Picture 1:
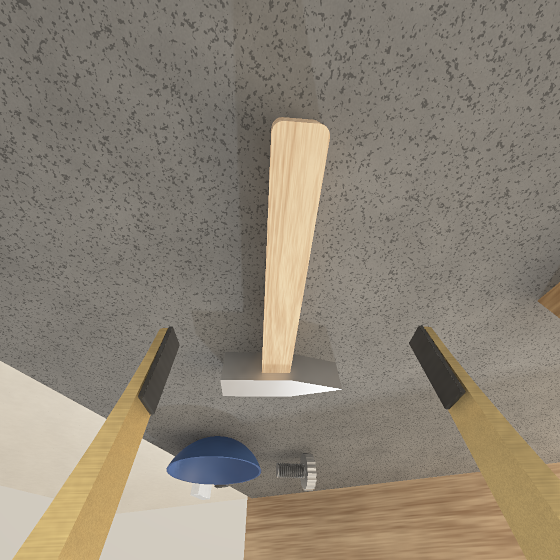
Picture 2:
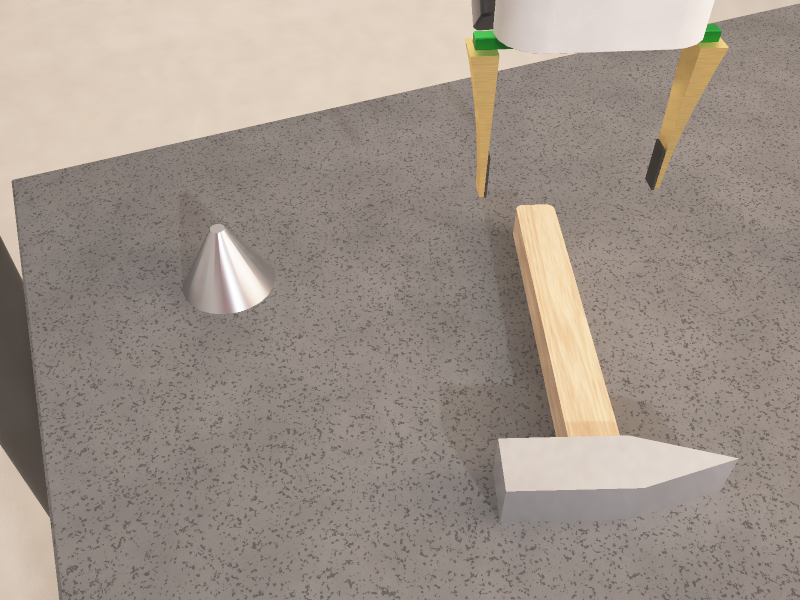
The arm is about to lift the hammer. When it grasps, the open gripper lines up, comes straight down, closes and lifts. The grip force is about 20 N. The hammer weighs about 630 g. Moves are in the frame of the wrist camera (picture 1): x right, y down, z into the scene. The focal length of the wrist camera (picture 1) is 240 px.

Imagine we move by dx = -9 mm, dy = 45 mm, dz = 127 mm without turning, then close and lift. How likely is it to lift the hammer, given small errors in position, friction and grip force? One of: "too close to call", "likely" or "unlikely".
likely
